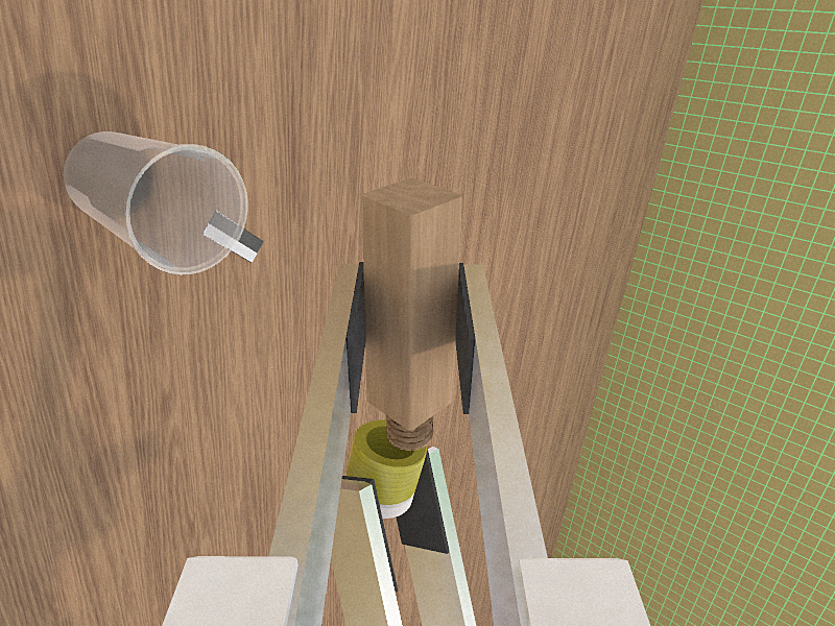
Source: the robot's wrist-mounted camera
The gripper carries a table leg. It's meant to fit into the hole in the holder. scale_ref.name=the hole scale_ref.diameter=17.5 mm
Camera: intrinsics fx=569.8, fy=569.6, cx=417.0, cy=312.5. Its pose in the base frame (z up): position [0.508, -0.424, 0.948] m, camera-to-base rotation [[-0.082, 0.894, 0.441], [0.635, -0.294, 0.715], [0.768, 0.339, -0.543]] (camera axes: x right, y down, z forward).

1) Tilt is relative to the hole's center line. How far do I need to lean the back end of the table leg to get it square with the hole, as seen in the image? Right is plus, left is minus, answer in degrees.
11°

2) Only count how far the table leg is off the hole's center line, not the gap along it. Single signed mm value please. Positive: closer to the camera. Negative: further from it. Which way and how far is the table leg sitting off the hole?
1.5

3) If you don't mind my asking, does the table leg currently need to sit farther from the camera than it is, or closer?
farther

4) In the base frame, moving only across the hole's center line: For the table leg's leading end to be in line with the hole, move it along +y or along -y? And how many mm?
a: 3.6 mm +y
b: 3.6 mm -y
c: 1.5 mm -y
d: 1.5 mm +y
c

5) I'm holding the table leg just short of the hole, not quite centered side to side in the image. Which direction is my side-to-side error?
Rightward.

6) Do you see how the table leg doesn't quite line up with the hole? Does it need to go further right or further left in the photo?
It needs to go further left.

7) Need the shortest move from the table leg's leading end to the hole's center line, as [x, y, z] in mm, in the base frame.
[-0.7, -1.5, -5.4]

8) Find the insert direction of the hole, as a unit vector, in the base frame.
[0.99, -0.11, -0.10]

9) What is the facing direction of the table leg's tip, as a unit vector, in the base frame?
[0.99, 0.12, -0.02]

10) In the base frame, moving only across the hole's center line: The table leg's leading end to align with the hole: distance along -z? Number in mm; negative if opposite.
+5.4

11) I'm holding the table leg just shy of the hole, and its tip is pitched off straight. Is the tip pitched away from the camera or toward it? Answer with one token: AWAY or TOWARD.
AWAY
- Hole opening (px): (390, 442)
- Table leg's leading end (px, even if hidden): (409, 434)
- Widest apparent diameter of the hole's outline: 51 px
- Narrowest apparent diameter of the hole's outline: 31 px
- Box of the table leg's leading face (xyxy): [388, 419, 431, 450]
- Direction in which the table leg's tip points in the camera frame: [-0.01, 0.84, 0.53]
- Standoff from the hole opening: 6.3 mm
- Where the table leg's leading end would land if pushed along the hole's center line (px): (405, 449)
